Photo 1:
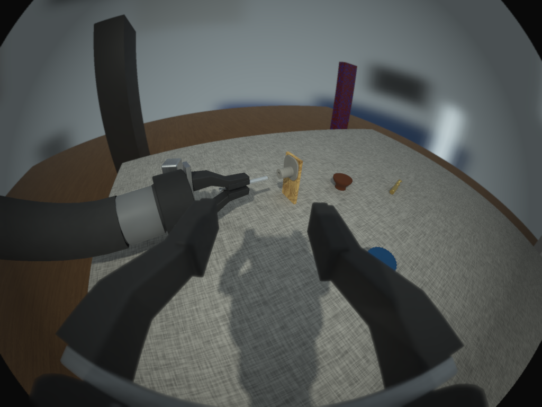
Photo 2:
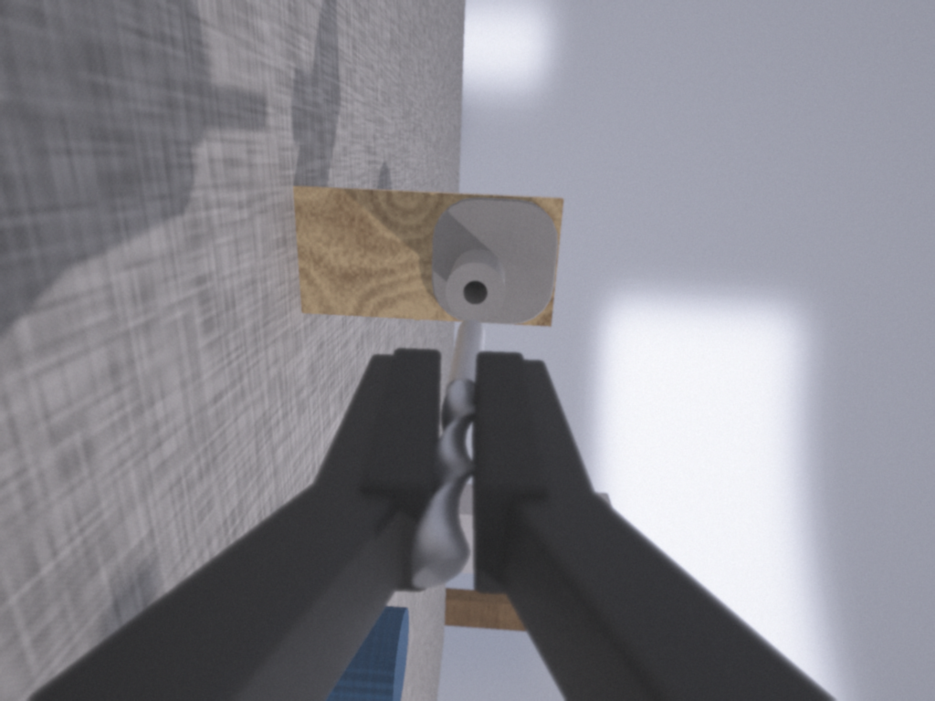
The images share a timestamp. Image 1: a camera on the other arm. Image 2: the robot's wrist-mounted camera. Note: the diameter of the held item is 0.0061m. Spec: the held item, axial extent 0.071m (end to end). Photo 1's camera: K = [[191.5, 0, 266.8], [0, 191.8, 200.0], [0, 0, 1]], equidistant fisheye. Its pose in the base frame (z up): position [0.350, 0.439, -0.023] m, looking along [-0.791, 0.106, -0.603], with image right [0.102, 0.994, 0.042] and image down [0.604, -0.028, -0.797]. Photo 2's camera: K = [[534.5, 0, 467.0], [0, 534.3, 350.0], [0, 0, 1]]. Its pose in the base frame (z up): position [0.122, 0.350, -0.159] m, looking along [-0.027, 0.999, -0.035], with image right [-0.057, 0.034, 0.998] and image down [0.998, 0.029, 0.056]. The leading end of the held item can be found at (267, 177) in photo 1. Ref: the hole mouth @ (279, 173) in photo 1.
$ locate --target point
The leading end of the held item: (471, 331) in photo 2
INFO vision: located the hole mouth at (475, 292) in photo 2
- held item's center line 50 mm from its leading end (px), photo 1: (234, 186)
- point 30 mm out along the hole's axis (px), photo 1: (261, 177)
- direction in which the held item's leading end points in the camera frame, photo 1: [0.87, -0.27, 0.41]
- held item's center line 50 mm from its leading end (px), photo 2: (454, 454)
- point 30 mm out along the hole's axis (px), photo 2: (469, 327)
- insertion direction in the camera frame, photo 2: [0.05, -0.34, 0.94]
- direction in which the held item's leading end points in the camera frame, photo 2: [0.05, -0.37, 0.93]
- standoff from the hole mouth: 2.19 cm
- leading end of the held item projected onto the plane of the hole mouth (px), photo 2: (475, 305)
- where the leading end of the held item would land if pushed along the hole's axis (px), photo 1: (280, 174)
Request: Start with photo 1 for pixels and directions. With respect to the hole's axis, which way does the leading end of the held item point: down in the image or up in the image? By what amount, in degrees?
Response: up, 0.9°
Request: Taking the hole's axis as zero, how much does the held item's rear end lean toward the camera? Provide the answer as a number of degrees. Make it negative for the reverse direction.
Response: 1.5
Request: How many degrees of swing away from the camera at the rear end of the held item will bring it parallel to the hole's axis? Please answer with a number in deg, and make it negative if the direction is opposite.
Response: 1.5
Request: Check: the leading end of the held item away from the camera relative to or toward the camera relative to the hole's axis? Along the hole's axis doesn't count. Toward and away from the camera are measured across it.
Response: toward
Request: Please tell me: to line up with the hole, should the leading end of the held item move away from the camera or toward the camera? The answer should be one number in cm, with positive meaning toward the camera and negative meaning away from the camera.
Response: -0.29
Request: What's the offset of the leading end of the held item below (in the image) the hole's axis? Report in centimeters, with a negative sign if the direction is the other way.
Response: 0.18
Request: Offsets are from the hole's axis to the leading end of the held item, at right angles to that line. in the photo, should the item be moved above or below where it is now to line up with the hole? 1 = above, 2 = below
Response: 1
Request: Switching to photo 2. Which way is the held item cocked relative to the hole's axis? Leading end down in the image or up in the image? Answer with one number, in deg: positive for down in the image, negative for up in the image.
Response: -1.7
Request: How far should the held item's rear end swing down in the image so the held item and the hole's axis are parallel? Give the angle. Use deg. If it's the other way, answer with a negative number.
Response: -1.7
